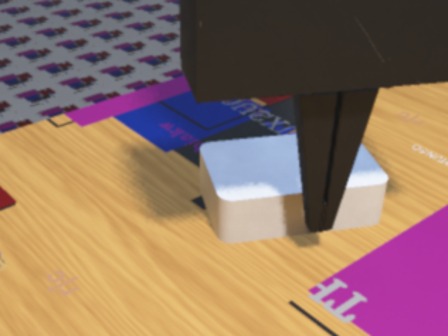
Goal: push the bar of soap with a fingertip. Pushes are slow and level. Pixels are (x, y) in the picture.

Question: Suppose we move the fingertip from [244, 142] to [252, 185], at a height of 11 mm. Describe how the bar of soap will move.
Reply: It slides, and turns counterclockwise by about 20° (seen from above).
